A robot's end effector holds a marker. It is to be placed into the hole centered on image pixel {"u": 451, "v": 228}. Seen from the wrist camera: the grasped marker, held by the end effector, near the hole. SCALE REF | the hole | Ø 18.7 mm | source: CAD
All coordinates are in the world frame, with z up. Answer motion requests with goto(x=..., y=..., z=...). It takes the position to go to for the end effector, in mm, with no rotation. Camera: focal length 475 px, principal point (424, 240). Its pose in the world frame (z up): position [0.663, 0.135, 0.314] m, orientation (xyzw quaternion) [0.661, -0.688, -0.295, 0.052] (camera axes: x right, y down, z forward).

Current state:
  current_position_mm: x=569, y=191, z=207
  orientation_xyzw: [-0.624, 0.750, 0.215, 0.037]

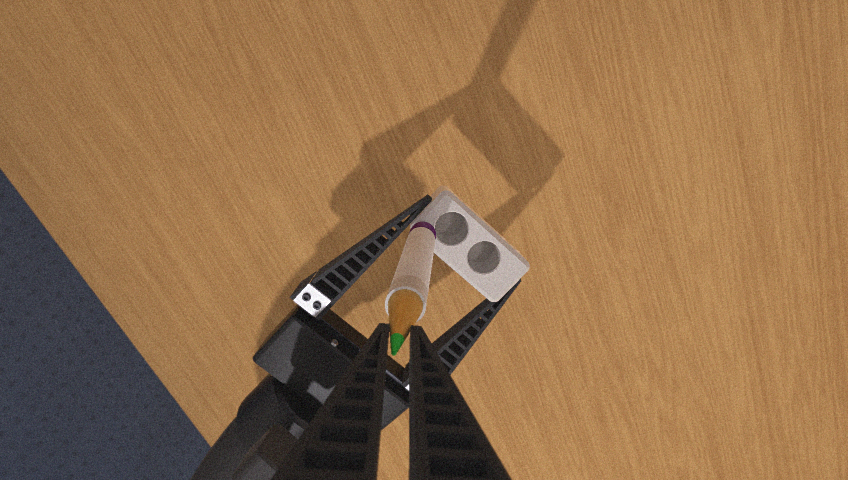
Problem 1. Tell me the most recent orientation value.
[-0.624, 0.750, 0.215, 0.037]
